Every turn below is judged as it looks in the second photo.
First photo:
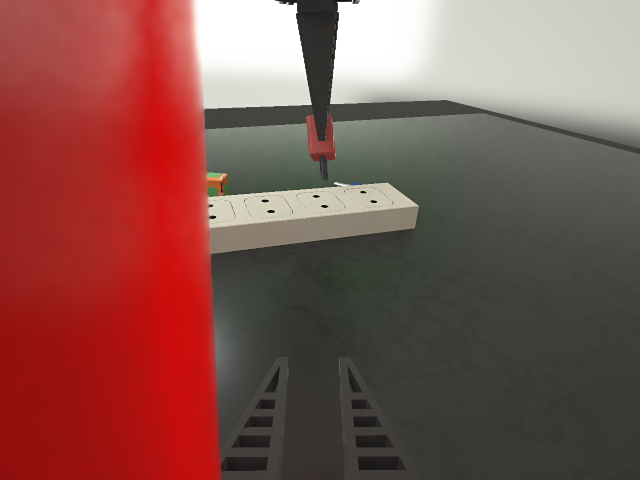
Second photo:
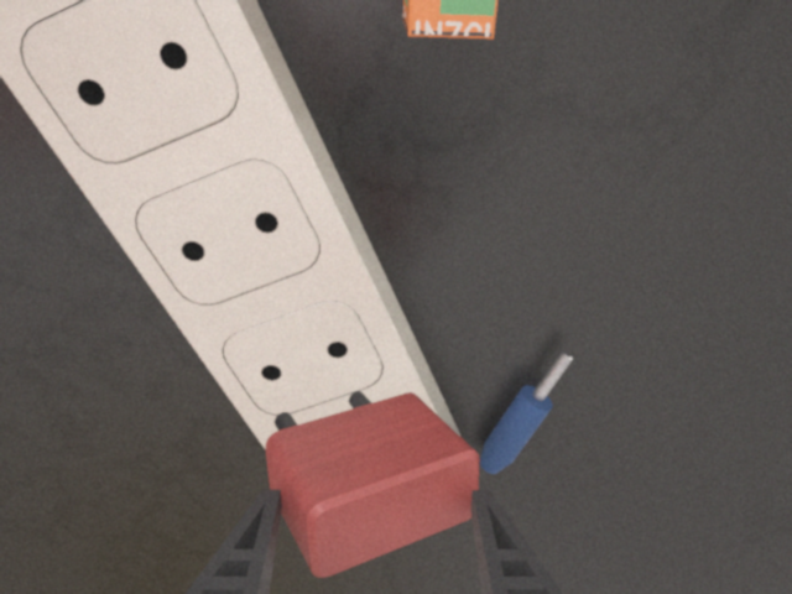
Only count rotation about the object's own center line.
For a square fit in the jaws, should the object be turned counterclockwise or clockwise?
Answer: clockwise
